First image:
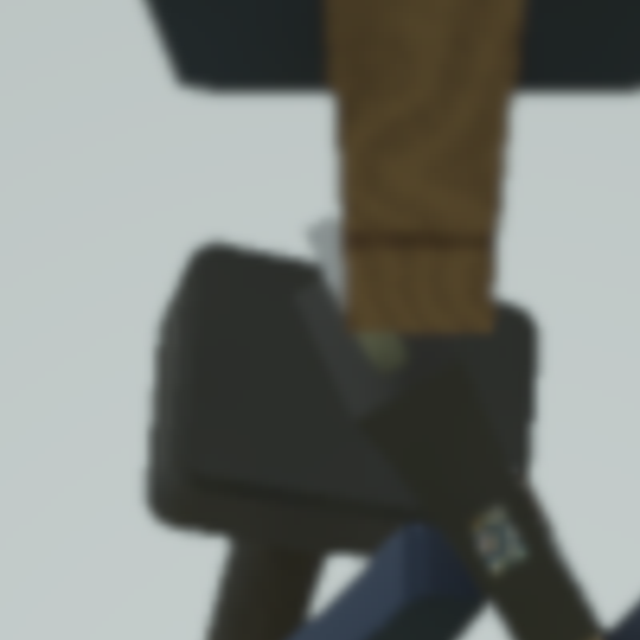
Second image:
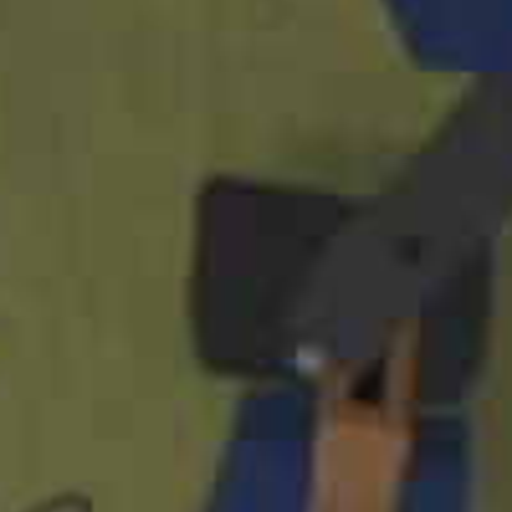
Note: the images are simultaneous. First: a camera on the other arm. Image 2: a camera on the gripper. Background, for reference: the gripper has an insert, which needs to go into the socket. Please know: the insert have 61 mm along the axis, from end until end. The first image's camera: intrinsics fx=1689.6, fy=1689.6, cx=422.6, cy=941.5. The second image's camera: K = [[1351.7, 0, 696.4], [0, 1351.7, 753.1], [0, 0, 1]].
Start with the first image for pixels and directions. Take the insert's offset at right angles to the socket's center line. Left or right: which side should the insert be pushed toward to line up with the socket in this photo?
right
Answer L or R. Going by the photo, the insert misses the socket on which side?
L
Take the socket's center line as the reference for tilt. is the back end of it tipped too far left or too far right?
right
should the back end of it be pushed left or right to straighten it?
left
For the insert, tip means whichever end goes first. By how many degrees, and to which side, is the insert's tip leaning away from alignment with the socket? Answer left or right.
18 degrees, left
